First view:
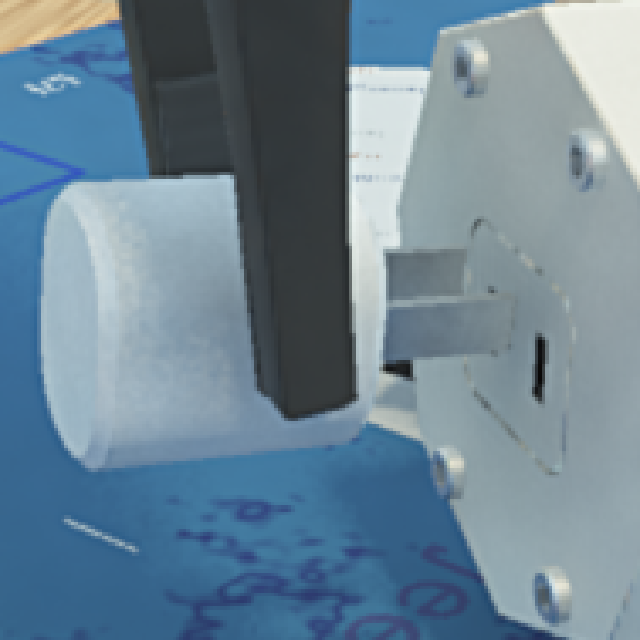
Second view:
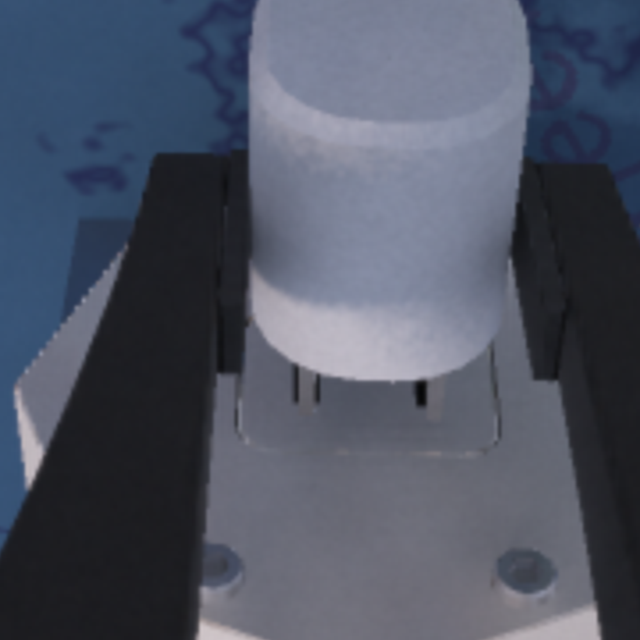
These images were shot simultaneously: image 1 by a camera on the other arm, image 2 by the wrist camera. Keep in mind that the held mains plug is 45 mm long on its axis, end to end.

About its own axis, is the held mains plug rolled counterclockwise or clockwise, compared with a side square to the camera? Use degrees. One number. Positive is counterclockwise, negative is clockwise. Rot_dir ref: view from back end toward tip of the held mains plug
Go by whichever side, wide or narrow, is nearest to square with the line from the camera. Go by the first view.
-27.1
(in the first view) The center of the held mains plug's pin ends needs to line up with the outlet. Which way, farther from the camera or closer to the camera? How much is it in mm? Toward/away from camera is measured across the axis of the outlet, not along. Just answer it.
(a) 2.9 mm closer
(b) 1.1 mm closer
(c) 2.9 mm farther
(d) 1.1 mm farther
c
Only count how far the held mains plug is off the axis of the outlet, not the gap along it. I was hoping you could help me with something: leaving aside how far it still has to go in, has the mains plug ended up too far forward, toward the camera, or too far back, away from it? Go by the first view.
forward
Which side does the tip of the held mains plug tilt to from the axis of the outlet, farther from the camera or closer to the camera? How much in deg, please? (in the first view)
2.0° farther
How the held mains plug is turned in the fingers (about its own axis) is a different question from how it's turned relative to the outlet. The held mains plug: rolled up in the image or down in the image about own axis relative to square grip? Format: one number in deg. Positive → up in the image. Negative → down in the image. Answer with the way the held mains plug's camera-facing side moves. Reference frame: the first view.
-2.1
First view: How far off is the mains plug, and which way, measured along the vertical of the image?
5.7 mm toward the top
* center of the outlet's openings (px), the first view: (515, 344)
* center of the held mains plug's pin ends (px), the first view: (487, 295)
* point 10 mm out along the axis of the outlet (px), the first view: (430, 356)
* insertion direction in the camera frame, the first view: [0.89, -0.12, 0.45]
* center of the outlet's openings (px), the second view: (367, 379)
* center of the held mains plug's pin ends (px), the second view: (370, 397)
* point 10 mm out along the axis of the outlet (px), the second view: (372, 308)
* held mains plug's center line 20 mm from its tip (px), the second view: (379, 251)
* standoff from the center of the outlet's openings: 3.8 mm
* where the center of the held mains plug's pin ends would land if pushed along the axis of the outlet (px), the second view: (368, 423)
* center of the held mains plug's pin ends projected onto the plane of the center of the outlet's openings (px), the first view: (519, 291)
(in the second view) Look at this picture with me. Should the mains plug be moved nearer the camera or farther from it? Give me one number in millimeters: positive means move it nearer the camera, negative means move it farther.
-6.4 mm
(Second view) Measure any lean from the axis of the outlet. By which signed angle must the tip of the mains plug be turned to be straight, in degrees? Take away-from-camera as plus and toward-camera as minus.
-3.1°
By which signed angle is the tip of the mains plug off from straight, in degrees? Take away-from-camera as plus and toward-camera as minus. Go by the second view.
+3.1°
